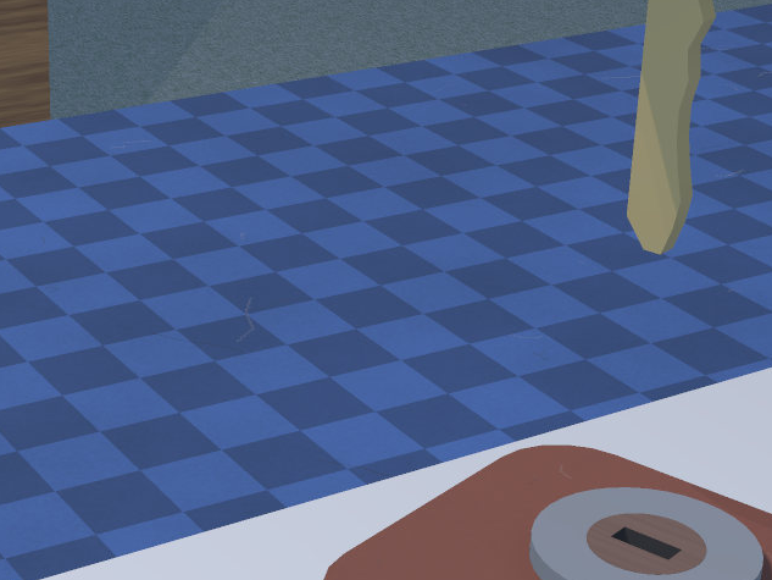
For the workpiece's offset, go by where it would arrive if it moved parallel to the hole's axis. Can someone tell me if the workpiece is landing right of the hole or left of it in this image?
It's landing left of it.
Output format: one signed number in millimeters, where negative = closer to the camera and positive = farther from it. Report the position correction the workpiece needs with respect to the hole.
-1
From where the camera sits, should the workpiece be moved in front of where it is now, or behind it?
in front
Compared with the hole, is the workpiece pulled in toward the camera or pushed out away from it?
Pushed out
